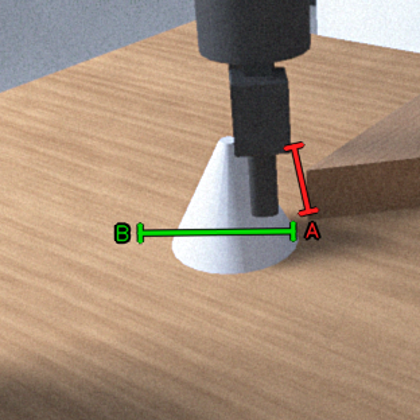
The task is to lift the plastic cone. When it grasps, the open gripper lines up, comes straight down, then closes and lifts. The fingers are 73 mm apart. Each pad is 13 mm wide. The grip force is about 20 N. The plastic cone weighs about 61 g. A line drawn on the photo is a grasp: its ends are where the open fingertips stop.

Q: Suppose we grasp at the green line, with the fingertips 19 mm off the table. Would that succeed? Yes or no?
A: No
